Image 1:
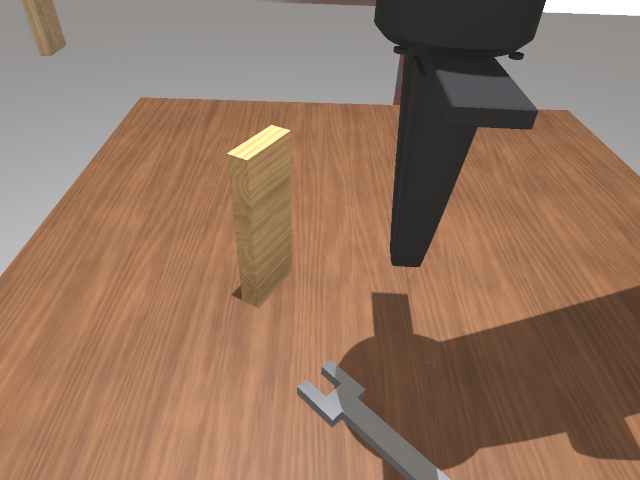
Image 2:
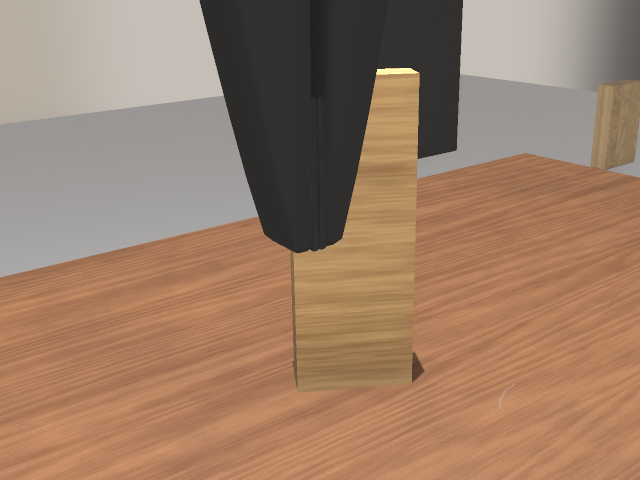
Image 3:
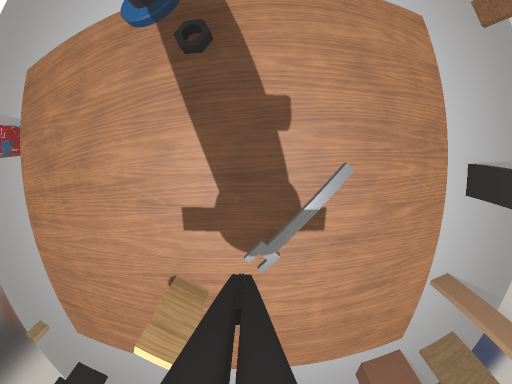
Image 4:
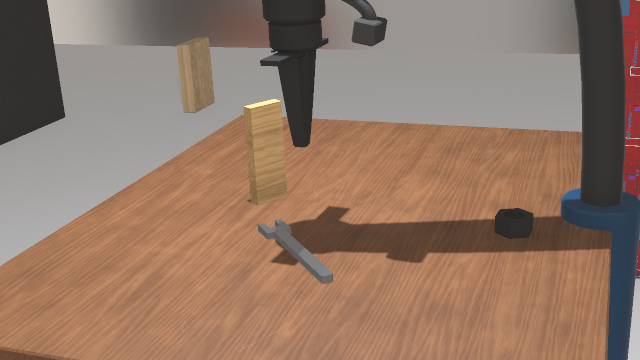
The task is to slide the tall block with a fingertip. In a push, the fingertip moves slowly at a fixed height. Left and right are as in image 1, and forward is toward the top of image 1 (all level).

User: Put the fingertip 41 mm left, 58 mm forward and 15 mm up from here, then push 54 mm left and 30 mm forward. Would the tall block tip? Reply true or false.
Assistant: true
